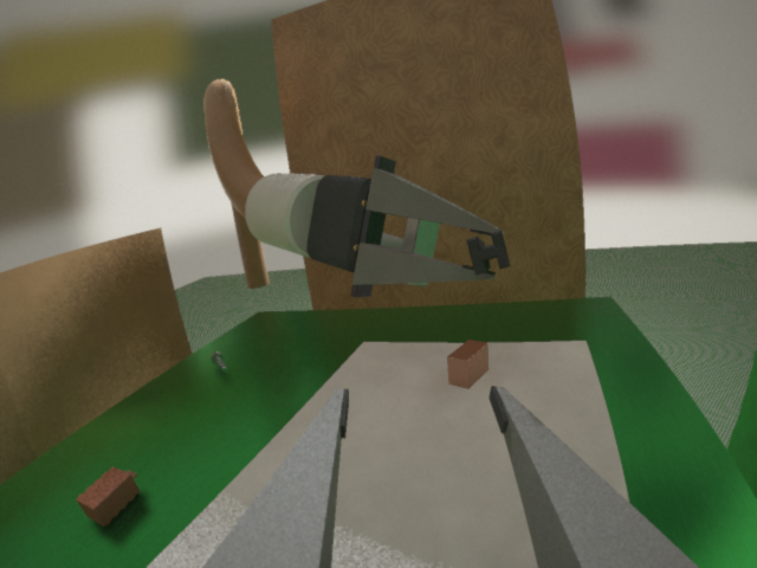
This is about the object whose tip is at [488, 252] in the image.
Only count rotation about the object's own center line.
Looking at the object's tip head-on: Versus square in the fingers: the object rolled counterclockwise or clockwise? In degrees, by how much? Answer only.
27° counterclockwise
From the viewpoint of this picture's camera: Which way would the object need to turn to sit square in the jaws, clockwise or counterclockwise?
Clockwise
